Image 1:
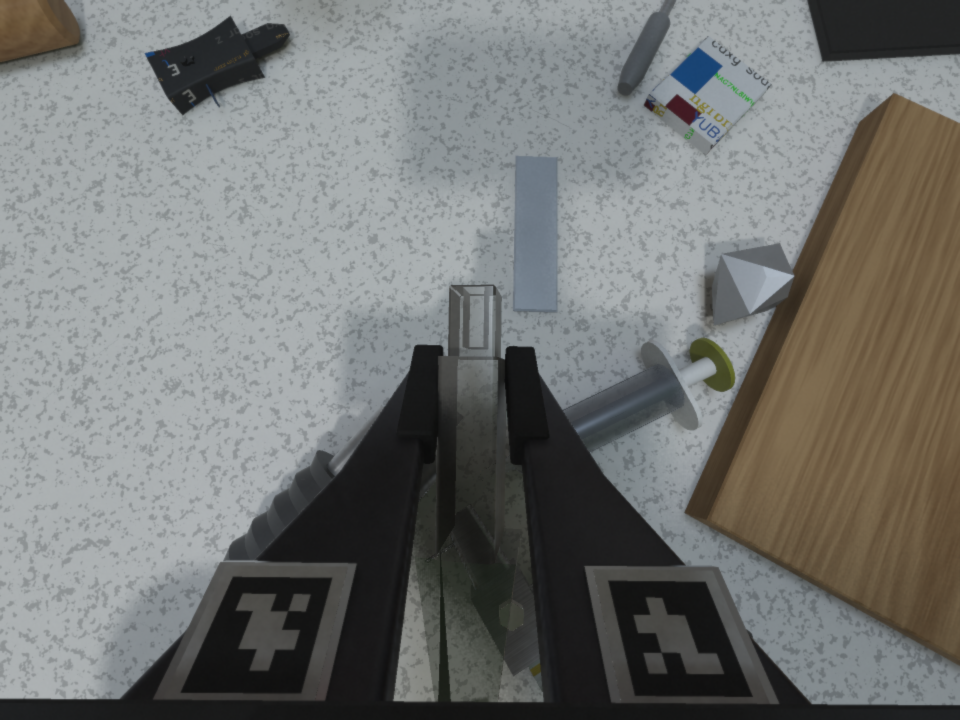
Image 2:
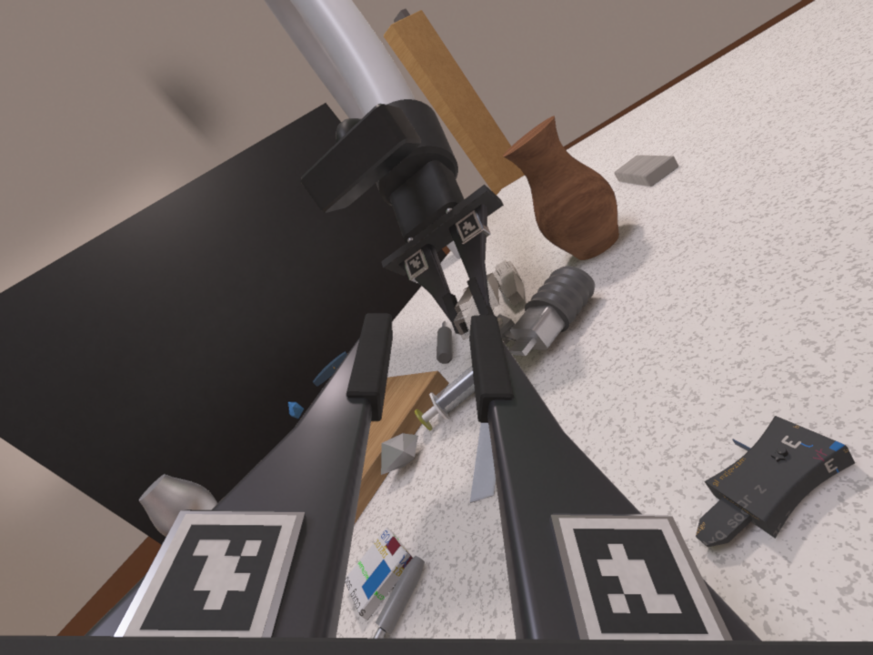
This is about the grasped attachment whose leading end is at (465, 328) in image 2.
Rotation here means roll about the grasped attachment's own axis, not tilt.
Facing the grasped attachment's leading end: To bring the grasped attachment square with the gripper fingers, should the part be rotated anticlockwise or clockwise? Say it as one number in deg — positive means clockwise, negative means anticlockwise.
-9
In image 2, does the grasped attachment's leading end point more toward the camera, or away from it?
Toward
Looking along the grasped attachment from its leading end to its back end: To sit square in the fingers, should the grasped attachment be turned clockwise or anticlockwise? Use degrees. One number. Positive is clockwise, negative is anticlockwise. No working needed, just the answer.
-9
